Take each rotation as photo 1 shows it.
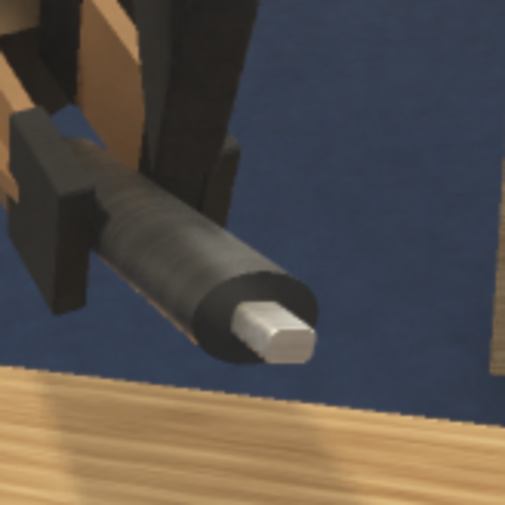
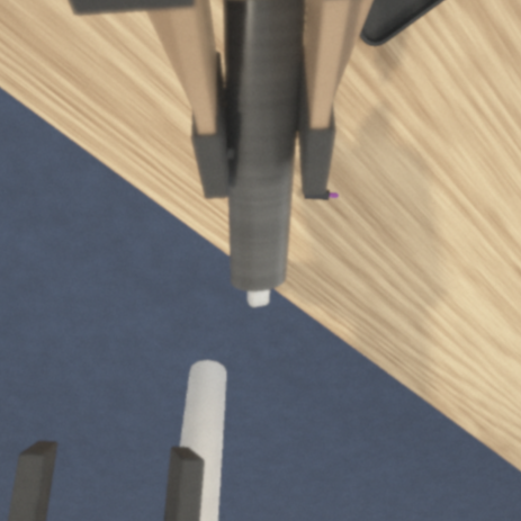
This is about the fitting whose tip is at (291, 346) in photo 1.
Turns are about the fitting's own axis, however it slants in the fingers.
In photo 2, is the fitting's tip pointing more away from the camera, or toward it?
away
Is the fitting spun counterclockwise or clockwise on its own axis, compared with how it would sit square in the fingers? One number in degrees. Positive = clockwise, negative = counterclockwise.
+16
